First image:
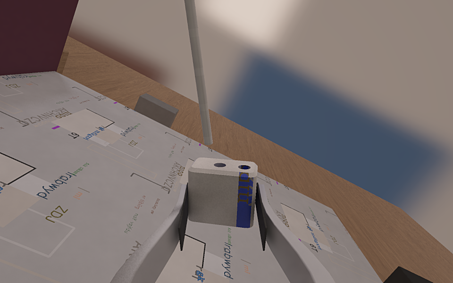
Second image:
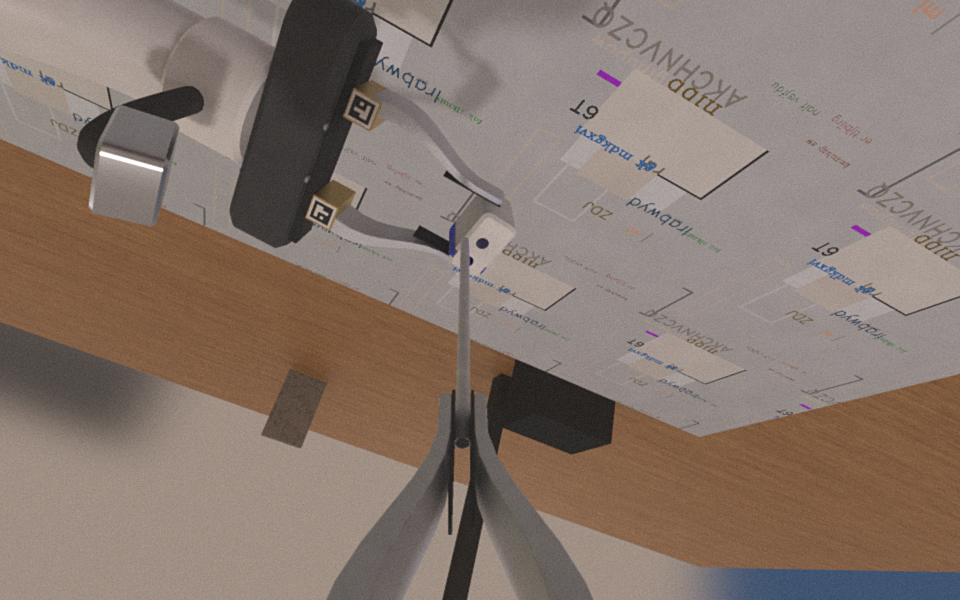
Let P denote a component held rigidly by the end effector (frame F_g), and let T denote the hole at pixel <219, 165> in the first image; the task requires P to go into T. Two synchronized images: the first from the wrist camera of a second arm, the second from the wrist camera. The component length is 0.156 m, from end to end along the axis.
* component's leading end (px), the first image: (208, 143)
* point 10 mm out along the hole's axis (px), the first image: (220, 149)
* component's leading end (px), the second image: (465, 240)
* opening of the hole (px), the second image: (482, 243)
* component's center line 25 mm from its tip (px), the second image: (464, 259)
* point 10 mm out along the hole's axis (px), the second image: (483, 252)
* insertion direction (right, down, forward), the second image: [-0.02, -0.60, 0.80]
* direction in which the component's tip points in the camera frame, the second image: [-0.01, -0.45, 0.89]
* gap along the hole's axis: 17.4 mm
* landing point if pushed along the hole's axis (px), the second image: (464, 224)
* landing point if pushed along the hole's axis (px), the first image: (207, 173)

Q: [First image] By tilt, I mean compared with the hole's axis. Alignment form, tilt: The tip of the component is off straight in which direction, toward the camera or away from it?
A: The tip is off straight by 5° away from the camera.

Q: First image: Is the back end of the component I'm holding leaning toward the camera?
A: Yes.

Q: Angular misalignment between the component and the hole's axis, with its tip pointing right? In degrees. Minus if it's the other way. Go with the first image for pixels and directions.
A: 8

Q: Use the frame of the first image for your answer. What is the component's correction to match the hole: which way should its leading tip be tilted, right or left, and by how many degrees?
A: Left, 8 degrees

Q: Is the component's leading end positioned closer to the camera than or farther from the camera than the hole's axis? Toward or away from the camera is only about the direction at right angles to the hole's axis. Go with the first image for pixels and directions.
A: closer

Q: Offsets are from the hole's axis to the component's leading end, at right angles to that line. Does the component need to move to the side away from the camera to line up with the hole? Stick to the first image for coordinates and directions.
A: Yes

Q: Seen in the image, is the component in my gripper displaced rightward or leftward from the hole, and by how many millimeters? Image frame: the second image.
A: Leftward, 9.6 mm

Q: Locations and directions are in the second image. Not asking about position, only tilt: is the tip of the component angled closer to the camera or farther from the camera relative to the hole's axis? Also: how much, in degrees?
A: 10° farther

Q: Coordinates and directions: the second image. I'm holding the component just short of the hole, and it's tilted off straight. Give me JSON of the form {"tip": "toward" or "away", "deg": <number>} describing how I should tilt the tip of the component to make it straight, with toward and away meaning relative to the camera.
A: {"tip": "toward", "deg": 10}
